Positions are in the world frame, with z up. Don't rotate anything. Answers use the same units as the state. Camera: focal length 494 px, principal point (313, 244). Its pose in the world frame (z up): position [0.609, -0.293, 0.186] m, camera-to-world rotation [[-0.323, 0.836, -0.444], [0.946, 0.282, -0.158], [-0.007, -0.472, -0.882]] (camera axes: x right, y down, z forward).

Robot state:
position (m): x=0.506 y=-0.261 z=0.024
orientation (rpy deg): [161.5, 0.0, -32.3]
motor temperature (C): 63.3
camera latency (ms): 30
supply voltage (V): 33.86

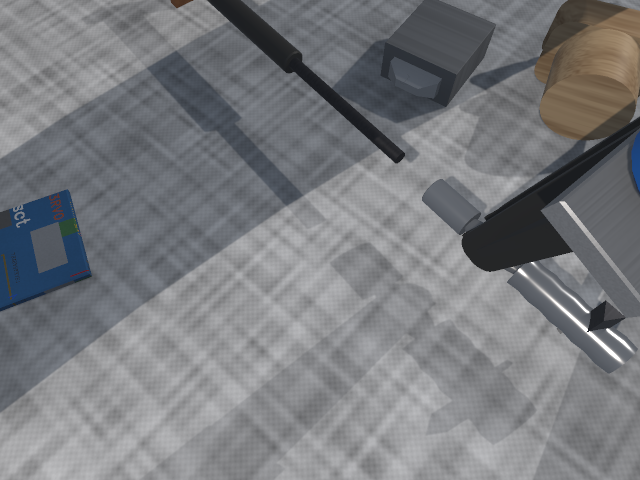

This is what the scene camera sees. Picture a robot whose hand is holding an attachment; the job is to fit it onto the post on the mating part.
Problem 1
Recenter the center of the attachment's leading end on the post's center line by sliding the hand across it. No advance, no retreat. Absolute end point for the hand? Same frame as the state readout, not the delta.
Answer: x=0.506 y=-0.261 z=0.025
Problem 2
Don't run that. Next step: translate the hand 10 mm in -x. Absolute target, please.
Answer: x=0.496 y=-0.261 z=0.024
